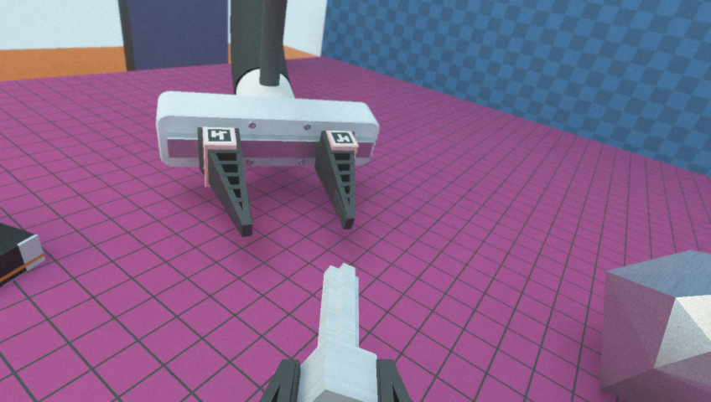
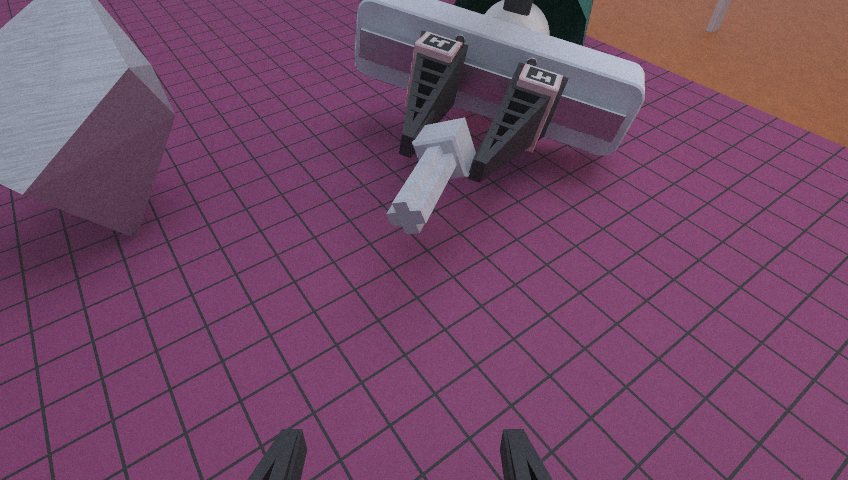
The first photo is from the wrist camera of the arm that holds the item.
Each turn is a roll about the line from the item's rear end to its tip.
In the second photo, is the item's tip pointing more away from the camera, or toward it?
Toward

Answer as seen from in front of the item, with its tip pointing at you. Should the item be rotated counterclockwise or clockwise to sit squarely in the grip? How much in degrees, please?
31° clockwise

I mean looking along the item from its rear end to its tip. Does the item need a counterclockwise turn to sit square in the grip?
Yes

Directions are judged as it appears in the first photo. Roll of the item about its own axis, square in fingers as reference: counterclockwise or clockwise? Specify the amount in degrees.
31° clockwise

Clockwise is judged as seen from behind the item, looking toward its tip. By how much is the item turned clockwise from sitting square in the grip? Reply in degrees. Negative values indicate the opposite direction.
31
